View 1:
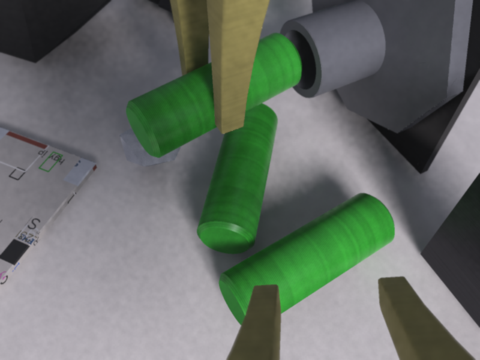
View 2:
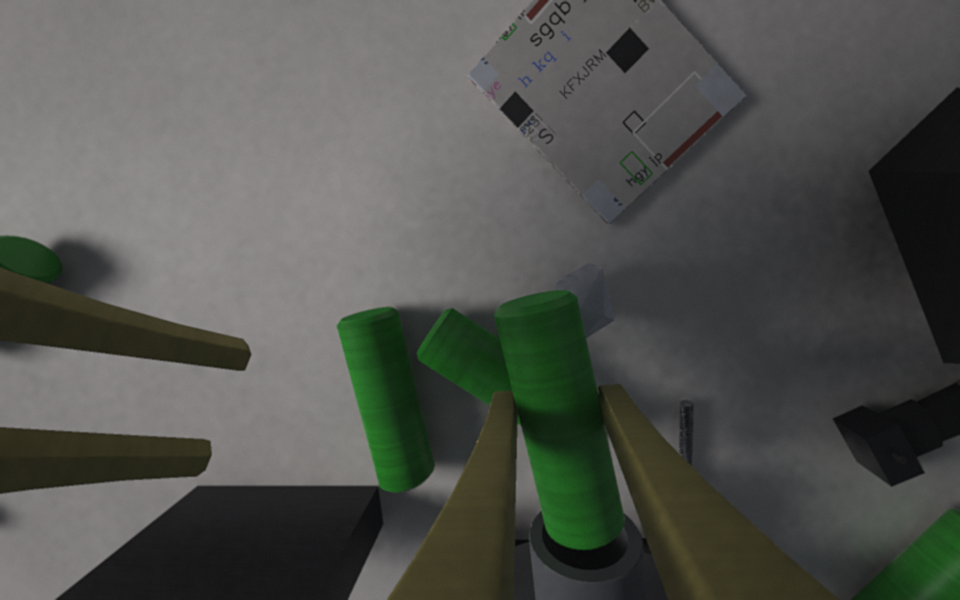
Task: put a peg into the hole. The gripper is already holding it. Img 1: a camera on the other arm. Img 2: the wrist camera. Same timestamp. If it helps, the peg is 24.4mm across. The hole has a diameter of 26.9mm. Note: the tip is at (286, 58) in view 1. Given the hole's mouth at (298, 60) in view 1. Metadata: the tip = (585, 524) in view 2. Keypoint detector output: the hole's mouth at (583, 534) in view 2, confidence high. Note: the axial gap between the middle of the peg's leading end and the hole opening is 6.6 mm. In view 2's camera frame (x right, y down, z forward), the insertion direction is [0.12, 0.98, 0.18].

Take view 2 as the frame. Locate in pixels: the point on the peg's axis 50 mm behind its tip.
(550, 372)
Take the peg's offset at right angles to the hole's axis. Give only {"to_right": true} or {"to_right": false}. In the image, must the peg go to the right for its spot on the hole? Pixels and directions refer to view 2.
{"to_right": false}
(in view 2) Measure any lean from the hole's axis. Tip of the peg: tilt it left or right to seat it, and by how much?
Left by 8°
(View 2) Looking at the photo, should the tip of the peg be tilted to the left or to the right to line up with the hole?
To the left.
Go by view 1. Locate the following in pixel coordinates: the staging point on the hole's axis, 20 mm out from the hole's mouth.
(259, 73)
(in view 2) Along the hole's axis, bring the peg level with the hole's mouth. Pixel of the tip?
(586, 542)
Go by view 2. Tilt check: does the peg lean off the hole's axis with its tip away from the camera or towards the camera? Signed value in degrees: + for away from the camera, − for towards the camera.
-1
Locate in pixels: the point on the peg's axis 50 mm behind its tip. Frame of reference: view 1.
(189, 107)
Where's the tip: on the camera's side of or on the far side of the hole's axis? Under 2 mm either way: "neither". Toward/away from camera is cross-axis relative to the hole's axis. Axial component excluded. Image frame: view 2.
camera's side
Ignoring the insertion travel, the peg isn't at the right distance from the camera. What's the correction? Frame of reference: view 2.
Move it farther from the camera.
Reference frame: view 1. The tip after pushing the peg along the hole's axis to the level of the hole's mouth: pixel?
(299, 53)
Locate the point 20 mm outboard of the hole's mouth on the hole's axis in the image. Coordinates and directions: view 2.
(579, 478)
